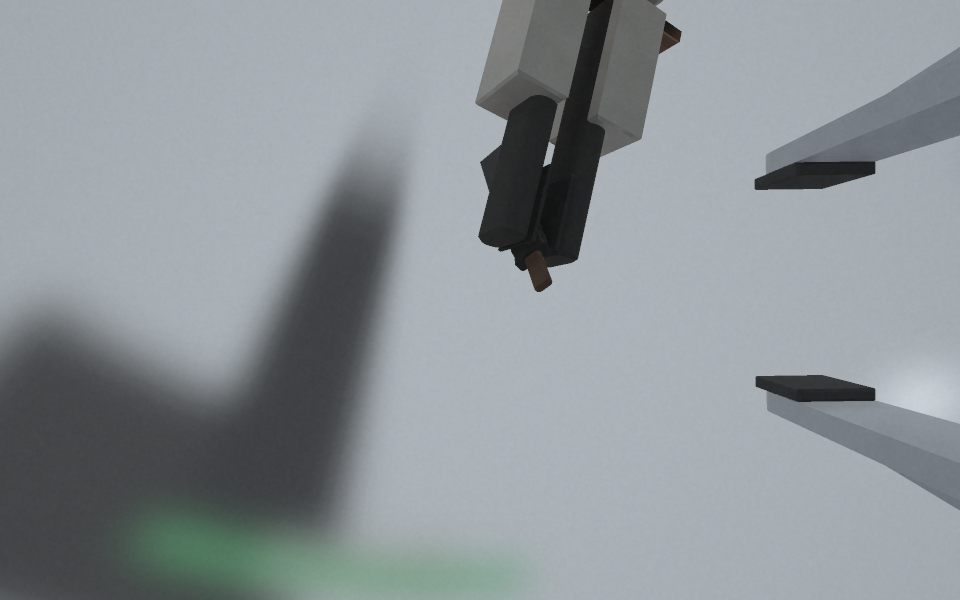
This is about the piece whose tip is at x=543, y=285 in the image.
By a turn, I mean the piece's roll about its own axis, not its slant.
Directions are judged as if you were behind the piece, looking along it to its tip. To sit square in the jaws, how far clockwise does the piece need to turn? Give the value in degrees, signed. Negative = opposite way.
20
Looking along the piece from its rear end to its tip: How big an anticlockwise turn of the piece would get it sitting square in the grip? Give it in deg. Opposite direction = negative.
-20
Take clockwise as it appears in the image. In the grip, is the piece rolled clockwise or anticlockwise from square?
clockwise
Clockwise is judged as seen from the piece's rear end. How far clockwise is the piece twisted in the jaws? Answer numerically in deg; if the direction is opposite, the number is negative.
-20
